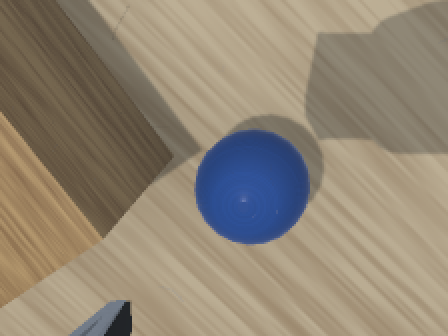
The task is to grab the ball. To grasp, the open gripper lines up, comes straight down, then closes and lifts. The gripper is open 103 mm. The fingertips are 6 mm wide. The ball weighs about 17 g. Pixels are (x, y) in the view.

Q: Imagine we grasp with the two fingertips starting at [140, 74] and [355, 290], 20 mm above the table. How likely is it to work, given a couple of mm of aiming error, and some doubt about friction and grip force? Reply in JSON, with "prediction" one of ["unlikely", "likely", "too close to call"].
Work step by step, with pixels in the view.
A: Way in: clear.
The fingers overlap it by 18 mm from their tips.
Width at the pads: 37 mm
Once gripped, the pads press on it about 10° from head-on.
Weight: about 17 g
Center of mass: [253, 186], 0 mm horizontally from the middle of where it's gripped
The pads can hold that.
Answer: {"prediction": "likely"}
